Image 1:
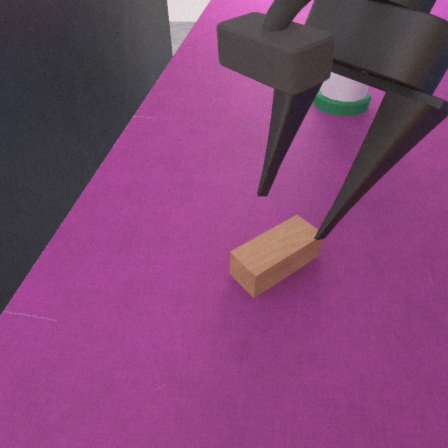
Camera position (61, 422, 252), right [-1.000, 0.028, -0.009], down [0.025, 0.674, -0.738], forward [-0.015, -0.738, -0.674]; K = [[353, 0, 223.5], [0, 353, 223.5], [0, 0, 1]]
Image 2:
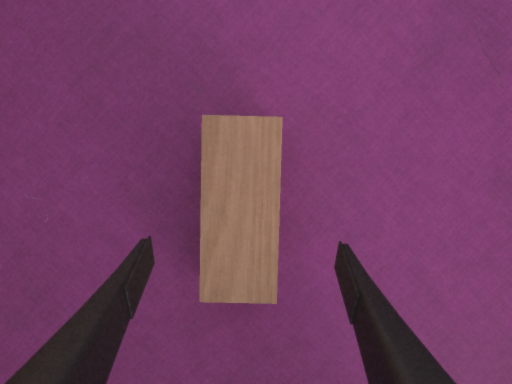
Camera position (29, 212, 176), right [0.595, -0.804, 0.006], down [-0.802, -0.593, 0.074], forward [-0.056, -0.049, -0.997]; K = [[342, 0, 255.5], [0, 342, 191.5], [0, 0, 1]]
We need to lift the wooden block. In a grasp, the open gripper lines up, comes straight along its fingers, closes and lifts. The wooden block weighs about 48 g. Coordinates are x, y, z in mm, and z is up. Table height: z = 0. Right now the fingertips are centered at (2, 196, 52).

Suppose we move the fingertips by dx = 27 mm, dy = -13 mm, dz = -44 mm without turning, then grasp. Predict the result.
A finger hits the wooden block on the way in.

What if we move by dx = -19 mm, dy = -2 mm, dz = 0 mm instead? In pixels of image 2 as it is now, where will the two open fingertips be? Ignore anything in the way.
(126, 293) and (308, 298)

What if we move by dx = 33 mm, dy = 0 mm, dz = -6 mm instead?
(208, 176) and (386, 181)
